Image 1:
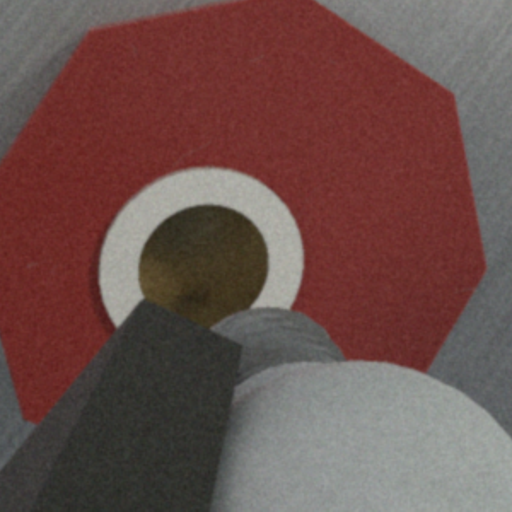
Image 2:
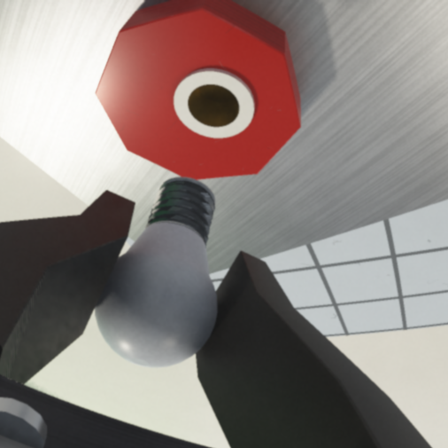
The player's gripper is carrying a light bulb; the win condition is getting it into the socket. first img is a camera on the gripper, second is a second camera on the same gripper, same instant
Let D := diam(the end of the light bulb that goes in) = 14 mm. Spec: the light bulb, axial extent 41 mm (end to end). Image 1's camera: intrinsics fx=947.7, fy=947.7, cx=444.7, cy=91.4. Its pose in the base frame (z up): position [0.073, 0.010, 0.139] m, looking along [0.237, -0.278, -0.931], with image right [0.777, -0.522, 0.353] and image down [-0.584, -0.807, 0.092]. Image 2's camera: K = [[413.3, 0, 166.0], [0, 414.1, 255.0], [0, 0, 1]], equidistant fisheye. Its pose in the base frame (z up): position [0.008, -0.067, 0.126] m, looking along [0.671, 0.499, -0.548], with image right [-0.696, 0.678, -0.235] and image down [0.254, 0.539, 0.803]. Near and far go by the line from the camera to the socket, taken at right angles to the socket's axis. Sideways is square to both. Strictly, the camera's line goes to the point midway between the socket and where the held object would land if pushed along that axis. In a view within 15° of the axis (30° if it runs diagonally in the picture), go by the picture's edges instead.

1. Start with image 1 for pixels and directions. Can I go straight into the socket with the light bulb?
Yes. It's lined up and straight, so push it straight in.
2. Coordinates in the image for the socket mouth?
(205, 267)
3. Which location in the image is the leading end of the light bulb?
(259, 383)
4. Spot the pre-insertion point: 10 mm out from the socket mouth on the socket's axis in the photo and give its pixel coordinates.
(215, 291)
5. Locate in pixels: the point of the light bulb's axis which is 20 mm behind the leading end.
(312, 501)
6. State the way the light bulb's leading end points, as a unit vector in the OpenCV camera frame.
[-0.35, -0.09, 0.93]
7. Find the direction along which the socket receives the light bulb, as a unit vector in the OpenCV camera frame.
[-0.35, -0.09, 0.93]
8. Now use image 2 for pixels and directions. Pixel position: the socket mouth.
(213, 106)
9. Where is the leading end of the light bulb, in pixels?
(187, 196)
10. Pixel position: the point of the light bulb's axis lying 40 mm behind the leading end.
(141, 357)
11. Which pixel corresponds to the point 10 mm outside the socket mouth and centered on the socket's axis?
(207, 126)
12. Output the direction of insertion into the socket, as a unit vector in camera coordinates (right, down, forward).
[0.24, -0.80, 0.55]
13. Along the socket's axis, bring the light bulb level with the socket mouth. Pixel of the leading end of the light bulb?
(212, 106)
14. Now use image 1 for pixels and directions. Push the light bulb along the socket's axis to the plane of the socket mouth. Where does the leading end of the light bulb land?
(206, 266)
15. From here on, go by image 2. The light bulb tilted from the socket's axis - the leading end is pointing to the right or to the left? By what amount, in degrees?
0°
